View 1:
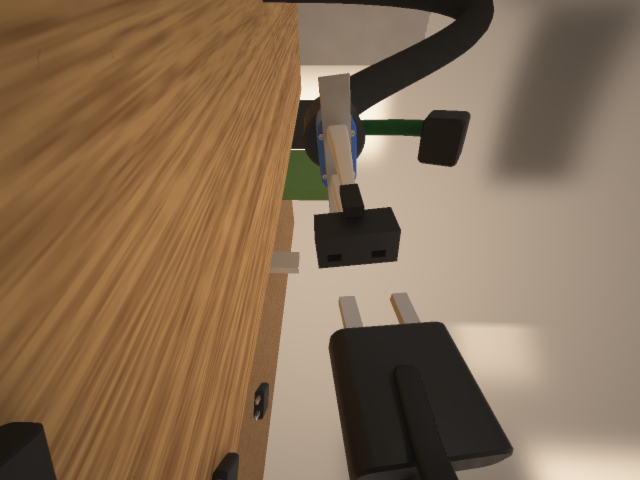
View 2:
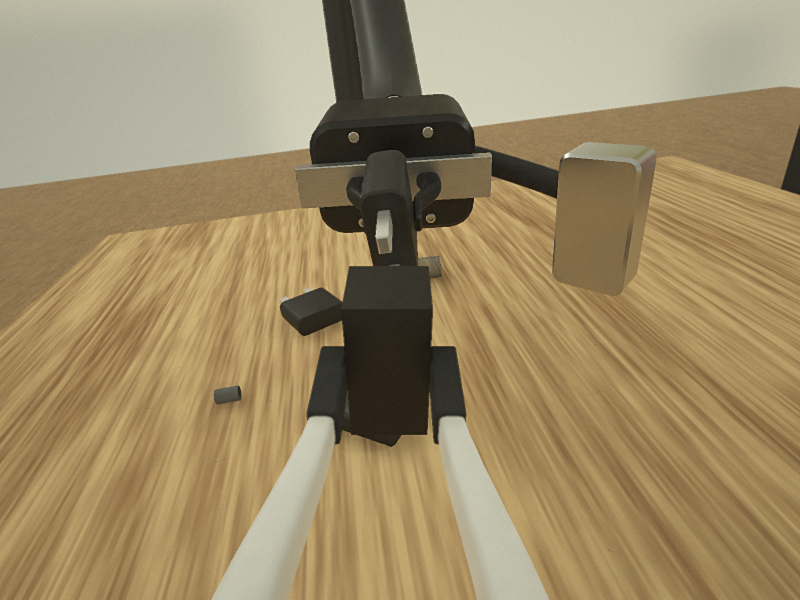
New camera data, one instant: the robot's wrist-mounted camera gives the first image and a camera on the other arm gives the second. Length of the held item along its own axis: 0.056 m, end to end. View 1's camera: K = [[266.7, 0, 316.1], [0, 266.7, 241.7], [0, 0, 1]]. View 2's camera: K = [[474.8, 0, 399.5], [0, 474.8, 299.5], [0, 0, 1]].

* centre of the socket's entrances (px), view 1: [356, 256]
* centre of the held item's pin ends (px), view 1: [372, 296]
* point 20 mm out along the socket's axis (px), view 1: [362, 287]
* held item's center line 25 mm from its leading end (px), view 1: [392, 354]
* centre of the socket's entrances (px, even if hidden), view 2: [376, 331]
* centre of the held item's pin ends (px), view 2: [389, 274]
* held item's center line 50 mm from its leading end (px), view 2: [392, 204]
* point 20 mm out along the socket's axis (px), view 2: [379, 293]
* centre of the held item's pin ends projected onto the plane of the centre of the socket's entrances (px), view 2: [387, 323]
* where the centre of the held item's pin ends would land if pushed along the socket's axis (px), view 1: [361, 251]
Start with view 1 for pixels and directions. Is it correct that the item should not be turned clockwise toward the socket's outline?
Yes
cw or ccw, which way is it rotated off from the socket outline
cw
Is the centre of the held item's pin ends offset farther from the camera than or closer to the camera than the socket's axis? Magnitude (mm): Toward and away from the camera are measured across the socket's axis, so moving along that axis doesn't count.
closer, 3 mm
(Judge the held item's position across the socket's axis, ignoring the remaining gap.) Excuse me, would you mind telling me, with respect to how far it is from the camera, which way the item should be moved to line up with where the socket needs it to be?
Farther from the camera
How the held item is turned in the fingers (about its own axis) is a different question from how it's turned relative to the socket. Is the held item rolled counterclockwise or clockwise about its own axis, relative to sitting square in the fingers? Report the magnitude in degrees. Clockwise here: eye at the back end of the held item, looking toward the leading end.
clockwise, 5 deg
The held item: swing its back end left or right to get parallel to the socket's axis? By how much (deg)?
left, 5 deg
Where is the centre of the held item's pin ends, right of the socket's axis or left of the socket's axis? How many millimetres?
right, 3 mm
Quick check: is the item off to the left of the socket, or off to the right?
It's off to the right.
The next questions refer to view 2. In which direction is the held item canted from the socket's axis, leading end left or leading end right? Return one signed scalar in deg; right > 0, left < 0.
0
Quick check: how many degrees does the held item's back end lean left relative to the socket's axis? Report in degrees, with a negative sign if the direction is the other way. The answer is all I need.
0
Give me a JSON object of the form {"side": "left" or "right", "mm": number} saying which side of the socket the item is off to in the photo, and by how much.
{"side": "right", "mm": 3}
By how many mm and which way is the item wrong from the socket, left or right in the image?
3 mm right
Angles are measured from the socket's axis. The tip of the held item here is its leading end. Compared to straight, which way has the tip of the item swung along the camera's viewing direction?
Away from the camera
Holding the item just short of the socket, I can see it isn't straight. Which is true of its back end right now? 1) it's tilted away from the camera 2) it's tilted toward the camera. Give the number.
2
